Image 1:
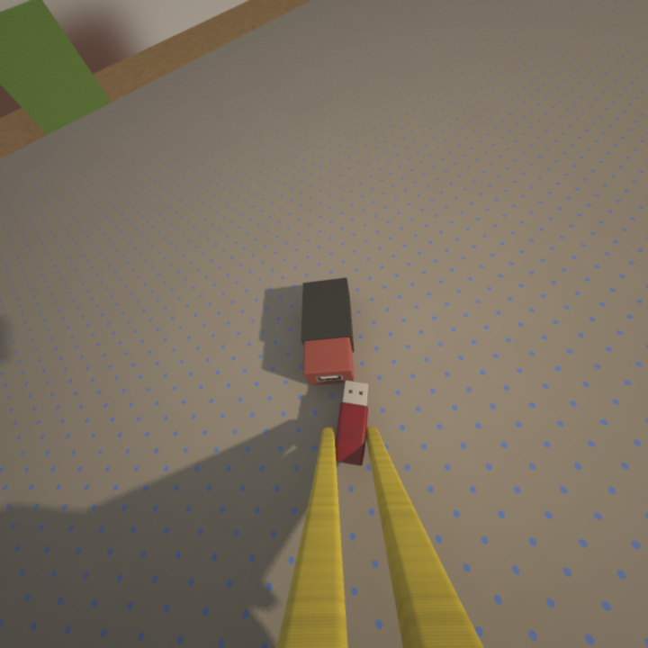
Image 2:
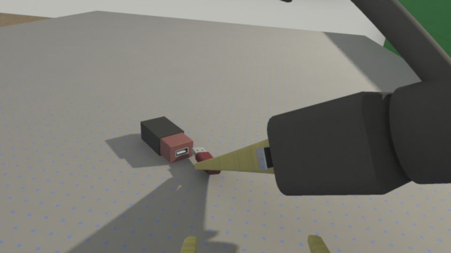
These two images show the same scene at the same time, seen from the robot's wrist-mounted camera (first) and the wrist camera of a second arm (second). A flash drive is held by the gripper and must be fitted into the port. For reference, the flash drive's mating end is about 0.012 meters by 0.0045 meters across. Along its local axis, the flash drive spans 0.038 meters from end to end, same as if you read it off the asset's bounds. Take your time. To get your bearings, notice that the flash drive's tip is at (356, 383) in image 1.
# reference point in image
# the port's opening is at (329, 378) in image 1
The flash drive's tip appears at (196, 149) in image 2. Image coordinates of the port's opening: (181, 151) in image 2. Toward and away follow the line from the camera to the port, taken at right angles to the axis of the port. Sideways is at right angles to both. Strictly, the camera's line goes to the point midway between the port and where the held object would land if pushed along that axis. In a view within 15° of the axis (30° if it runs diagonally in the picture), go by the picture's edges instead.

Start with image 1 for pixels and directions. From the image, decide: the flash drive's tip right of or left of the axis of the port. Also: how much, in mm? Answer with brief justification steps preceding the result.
Leading end at (356, 383), port at (329, 378)
Gap along the axis ≈ 3.9 mm
Pushed straight in, it lands at (355, 376)
Its miss has a component of 26.5 px right
Scale that way ≈ 1.87 px/mm
Offset = 26.5 / 1.87 = 14.2 mm
=> Right, 14.2 mm
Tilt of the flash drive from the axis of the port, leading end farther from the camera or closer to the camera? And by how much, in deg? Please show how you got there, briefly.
If it were straight, the flash drive would be seen about 70° from end-on
It's seen about 71° from end-on
Its rear end leans 71 - 70 = 1° farther from the camera, so its leading end points closer to the camera
=> Closer, 1 degree
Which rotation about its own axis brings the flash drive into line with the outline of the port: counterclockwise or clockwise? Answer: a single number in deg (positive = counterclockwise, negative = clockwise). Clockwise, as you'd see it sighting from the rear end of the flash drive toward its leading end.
10
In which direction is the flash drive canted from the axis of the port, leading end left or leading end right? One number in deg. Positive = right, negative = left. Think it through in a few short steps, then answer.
Leading end at (356, 383)
30 mm back along its center line: (350, 443)
If it were straight, that would be at (361, 444)
The difference has a component of 10.9 px left
At about 2.12 px/mm, that's 10.9 / 2.12 = 5.1 mm
Its rear end leans asin(5.1 / 30) = 10° that way, so its leading end points right
=> 10
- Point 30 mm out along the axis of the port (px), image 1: (330, 436)
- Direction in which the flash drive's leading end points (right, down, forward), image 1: [0.16, -0.86, 0.49]
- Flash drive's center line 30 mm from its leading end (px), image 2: (210, 165)
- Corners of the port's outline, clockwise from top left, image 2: (176, 151), (187, 147), (187, 152), (176, 156)
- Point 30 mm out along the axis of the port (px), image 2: (199, 167)
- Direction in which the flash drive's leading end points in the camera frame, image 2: [-0.47, -0.43, 0.77]
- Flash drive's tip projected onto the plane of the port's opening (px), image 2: (194, 147)
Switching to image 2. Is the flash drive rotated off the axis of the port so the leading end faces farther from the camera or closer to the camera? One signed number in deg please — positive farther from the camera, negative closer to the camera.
6
